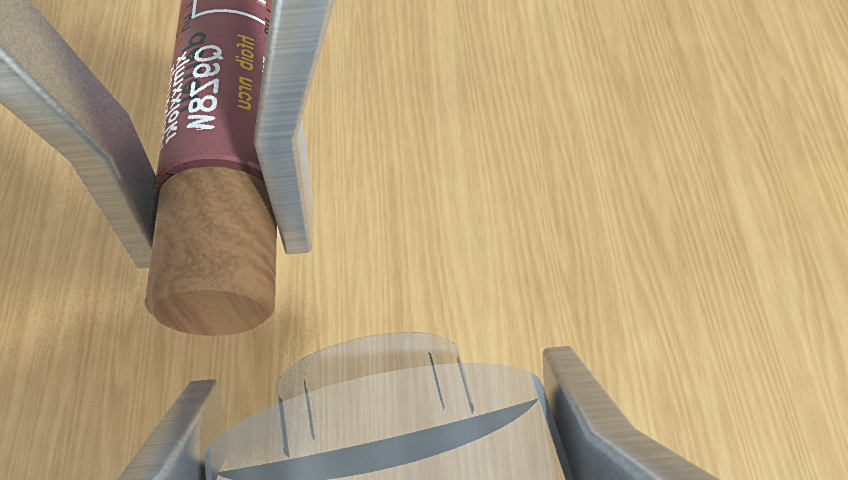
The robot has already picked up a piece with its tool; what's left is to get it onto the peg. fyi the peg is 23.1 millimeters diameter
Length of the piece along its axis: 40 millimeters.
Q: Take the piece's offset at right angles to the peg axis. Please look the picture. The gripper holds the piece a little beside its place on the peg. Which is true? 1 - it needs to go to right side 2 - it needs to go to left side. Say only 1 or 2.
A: 2

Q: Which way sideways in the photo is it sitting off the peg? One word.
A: right

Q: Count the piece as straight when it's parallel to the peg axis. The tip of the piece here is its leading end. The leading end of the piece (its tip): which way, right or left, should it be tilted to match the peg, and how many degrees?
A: Right, 8°
